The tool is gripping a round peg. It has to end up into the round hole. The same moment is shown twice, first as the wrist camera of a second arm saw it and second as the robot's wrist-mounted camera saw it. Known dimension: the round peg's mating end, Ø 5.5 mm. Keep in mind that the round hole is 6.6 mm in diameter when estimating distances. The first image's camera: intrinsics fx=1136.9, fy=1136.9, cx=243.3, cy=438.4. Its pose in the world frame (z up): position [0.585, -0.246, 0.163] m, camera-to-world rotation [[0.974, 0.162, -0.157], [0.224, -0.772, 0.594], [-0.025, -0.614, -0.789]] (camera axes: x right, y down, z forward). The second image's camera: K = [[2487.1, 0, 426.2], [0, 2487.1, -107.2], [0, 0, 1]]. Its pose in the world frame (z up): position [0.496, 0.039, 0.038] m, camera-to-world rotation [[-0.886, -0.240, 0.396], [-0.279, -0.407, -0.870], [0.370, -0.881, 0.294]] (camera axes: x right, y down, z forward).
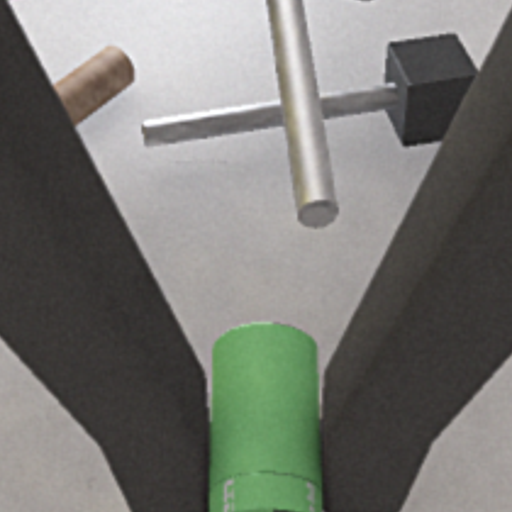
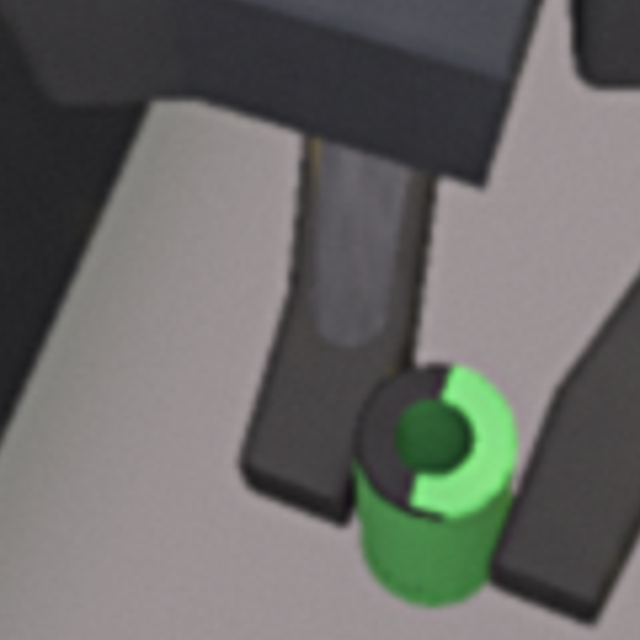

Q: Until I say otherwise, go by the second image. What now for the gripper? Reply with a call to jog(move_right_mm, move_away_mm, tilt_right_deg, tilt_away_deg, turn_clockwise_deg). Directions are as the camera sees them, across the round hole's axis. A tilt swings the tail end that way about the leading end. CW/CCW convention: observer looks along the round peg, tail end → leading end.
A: jog(6.5, -2.7, -3, 7, 0)
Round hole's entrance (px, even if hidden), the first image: (265,347)
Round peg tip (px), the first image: (318,217)
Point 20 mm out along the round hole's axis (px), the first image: (264,214)
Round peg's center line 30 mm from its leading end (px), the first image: (293,57)
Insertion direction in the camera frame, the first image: [-0.01, 0.91, -0.42]
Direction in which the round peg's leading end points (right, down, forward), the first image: [0.09, 0.86, -0.50]
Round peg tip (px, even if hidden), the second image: (349,312)
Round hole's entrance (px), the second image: (435,438)
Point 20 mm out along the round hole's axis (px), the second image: (437,341)
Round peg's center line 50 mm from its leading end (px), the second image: (376,60)
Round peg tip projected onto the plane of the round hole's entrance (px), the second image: (354,407)
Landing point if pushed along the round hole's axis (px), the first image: (321,347)
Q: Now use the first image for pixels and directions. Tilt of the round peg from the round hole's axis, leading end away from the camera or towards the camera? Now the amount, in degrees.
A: Towards, 5.0°
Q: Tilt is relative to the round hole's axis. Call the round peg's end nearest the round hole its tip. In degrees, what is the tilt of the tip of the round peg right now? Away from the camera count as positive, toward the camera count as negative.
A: -5.0°
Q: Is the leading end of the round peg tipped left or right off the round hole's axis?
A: Right
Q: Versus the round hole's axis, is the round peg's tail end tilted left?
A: Yes
